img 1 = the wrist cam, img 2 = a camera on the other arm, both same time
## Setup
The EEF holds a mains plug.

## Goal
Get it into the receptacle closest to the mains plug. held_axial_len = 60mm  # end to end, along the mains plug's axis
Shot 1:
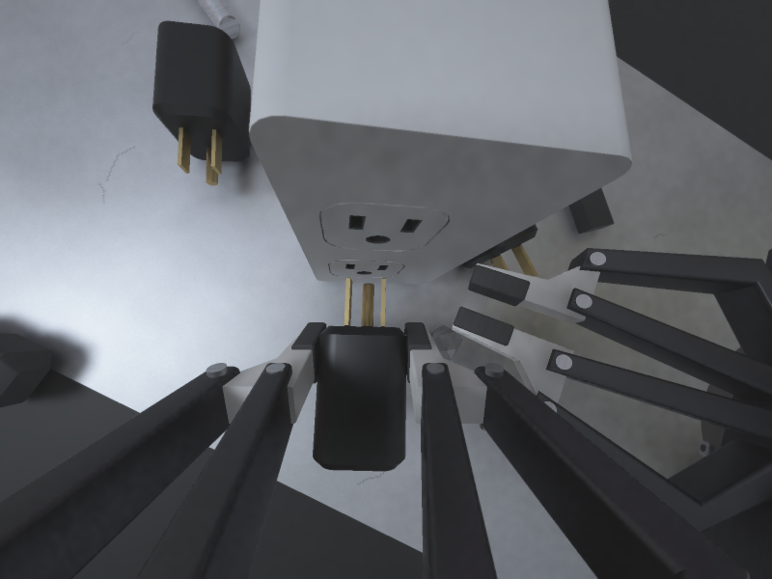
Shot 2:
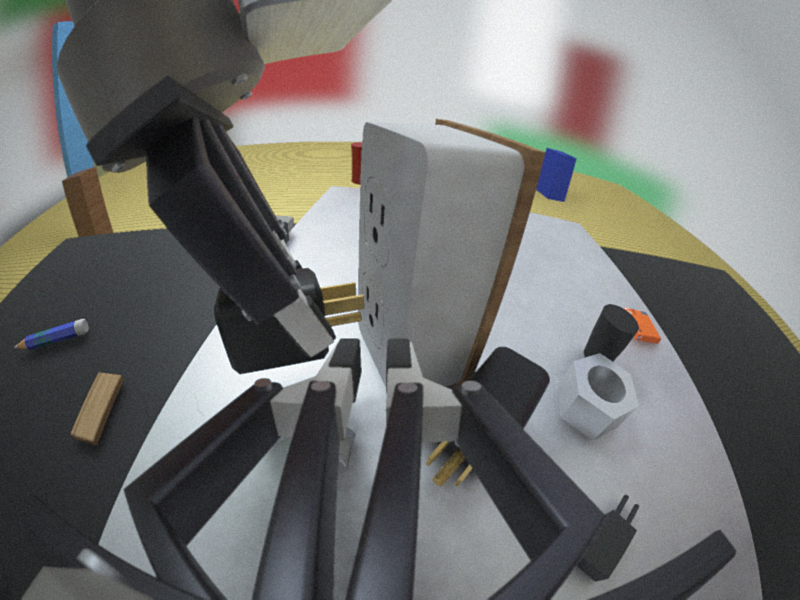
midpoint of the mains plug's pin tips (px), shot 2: [360, 305]
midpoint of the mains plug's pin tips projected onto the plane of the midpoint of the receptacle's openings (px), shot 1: [367, 267]
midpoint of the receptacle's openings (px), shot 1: [365, 270]

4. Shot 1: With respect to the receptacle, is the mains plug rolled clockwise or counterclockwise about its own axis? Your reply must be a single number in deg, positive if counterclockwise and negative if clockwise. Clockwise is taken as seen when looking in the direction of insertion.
9

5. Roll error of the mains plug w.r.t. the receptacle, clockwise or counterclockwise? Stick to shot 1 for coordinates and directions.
counterclockwise
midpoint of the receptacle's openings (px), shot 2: [371, 311]
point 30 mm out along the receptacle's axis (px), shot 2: [307, 323]
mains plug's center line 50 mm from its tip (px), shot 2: [248, 324]
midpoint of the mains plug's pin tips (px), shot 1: [367, 281]

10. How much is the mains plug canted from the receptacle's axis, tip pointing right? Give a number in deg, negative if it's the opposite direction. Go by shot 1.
1

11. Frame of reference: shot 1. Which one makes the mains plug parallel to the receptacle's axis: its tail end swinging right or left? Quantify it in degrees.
right, 1 degree

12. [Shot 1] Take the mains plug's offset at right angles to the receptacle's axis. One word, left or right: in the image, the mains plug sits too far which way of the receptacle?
right
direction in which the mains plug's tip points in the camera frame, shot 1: [0.02, -0.99, 0.16]

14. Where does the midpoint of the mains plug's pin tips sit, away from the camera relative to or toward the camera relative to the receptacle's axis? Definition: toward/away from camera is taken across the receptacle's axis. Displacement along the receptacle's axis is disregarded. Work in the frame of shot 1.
toward

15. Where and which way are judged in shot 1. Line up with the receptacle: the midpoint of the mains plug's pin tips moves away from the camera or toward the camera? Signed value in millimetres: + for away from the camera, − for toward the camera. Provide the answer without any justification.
5
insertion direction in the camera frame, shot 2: [0.92, -0.18, 0.35]
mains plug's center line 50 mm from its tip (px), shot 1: [363, 418]
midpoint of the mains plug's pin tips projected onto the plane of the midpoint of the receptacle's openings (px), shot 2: [372, 302]
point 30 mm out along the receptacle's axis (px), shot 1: [364, 344]

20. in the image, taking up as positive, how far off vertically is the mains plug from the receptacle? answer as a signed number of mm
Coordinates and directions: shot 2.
+4 mm
